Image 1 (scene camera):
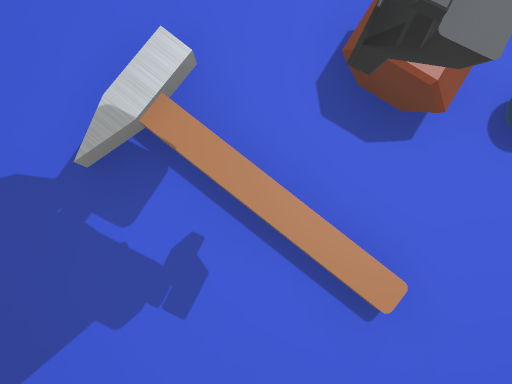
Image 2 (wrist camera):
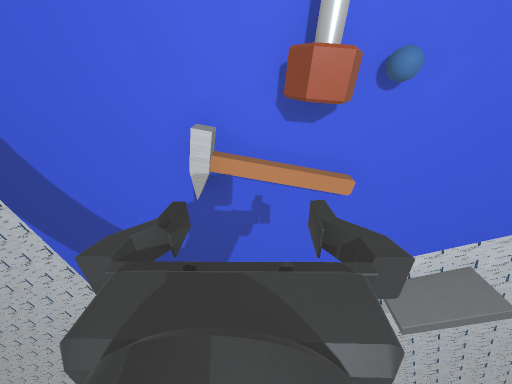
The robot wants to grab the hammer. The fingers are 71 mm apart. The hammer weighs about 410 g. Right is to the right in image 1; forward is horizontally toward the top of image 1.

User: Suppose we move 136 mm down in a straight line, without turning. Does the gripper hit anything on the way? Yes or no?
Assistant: No
